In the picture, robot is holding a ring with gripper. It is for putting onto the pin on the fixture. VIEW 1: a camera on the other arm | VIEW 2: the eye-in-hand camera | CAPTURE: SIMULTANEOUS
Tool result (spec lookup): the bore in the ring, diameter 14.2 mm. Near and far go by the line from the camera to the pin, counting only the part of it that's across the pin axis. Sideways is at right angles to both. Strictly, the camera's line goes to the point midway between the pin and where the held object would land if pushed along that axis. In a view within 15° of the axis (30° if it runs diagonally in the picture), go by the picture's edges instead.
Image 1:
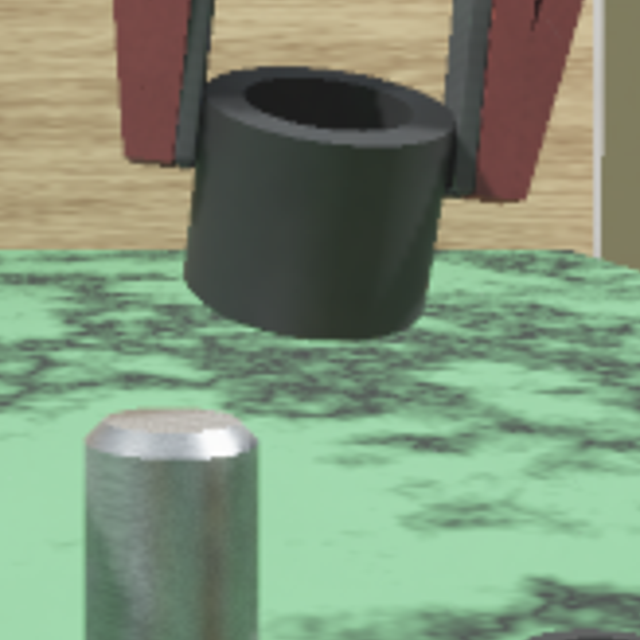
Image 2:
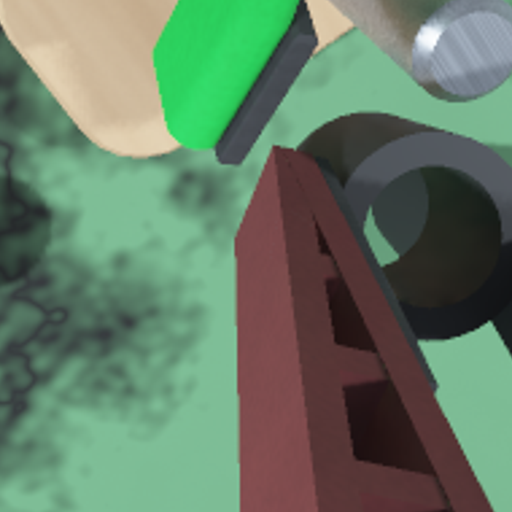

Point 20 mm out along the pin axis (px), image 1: (170, 160)
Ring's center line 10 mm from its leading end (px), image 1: (317, 181)
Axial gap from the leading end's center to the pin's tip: 8 mm
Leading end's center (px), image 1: (302, 289)
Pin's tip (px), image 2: (474, 54)
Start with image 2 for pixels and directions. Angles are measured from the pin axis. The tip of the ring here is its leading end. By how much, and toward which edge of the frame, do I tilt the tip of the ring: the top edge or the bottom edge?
12° toward the top edge
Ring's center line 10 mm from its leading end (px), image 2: (403, 222)
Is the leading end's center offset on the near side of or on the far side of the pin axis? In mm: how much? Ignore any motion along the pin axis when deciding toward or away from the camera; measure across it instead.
1 mm to the near side
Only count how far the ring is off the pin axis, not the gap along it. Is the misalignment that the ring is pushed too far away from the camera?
No
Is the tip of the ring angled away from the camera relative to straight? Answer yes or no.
yes
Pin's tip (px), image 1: (171, 419)
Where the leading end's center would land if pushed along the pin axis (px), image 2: (338, 170)
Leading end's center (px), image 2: (366, 205)
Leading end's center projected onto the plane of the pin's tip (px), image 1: (302, 383)
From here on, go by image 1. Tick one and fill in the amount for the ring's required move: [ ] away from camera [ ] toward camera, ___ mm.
Toward camera, 17 mm
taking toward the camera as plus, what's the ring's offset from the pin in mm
-17 mm
